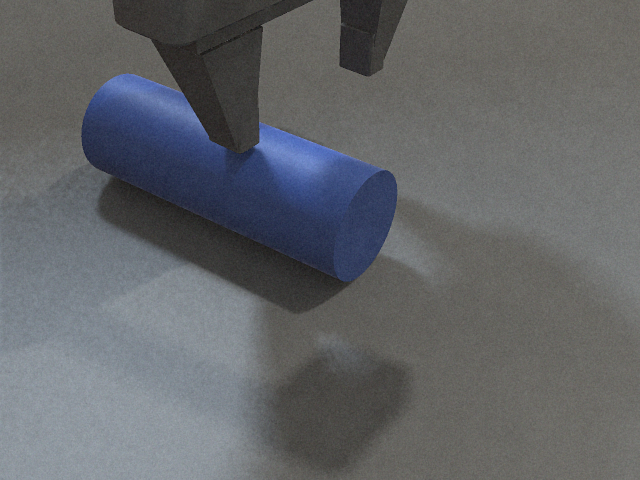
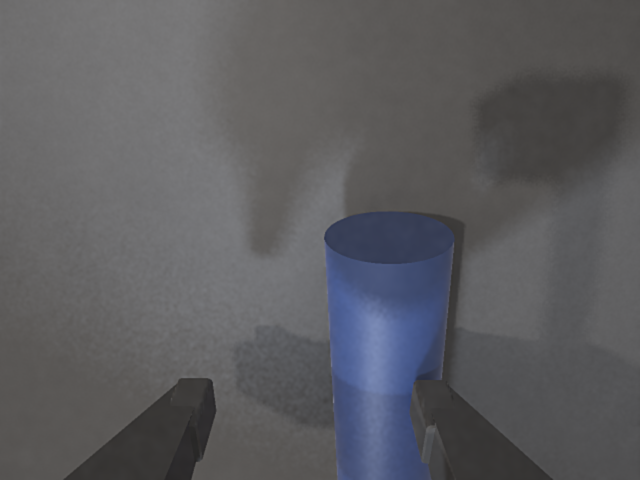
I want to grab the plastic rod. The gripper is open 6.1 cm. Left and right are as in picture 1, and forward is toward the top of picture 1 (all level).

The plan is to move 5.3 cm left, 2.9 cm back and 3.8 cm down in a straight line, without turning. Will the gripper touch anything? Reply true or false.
true
